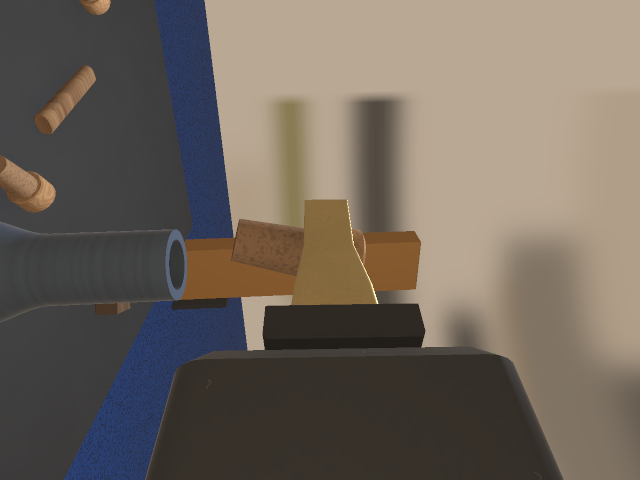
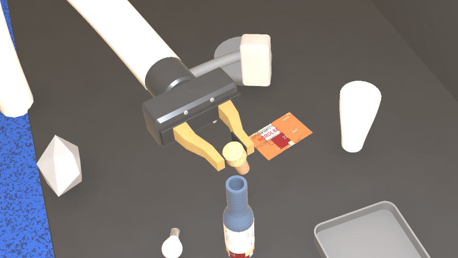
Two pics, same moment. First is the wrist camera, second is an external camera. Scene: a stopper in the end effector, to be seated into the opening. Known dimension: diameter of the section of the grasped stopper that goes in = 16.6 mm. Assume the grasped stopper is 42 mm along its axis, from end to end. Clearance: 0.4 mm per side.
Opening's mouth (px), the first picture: (177, 264)
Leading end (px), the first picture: (235, 239)
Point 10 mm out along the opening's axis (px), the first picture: (206, 263)
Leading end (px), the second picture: (243, 168)
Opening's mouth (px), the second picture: (236, 184)
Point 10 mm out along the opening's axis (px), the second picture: (236, 178)
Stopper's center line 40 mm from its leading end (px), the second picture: (233, 151)
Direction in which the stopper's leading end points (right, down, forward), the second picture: [0.29, 0.50, 0.81]
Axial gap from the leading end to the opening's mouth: 21.1 mm
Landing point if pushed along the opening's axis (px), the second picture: (243, 180)
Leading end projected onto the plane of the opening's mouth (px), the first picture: (170, 242)
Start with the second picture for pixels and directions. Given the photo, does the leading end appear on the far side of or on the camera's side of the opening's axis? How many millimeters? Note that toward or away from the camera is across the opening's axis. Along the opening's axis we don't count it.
Far side, 4.9 mm
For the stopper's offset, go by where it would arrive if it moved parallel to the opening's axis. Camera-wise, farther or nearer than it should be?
Farther
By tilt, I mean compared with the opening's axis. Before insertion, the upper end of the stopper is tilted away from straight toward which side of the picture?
Left
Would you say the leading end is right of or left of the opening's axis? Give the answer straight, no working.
Right
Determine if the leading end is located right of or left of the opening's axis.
Right
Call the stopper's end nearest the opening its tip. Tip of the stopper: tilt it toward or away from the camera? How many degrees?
Toward, 8.8°
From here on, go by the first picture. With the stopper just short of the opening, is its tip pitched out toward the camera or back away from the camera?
Out toward the camera
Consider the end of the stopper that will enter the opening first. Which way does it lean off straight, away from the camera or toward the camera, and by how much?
Toward the camera, 11.3°
